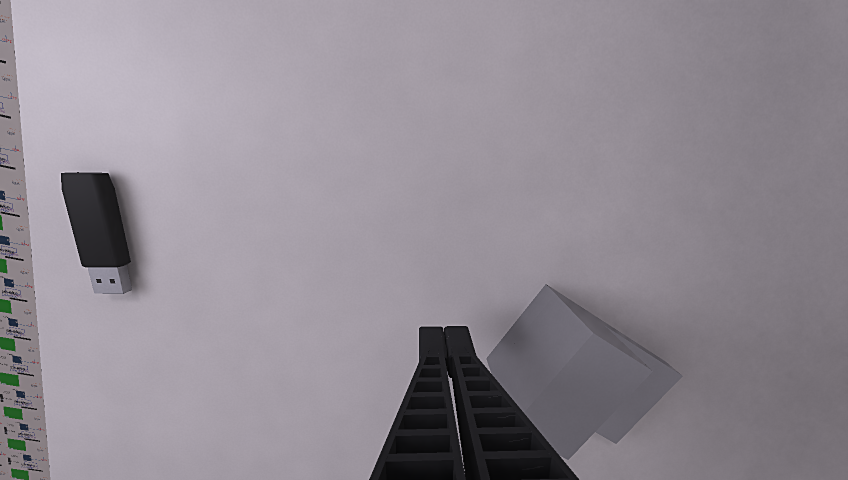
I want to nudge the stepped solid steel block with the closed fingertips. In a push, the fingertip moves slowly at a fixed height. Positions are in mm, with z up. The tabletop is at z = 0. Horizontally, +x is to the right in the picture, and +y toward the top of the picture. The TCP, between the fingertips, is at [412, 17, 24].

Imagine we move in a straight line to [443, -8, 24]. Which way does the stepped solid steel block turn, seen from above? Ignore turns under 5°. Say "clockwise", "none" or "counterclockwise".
counterclockwise

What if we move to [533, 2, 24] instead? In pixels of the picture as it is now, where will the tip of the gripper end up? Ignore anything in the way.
[747, 363]
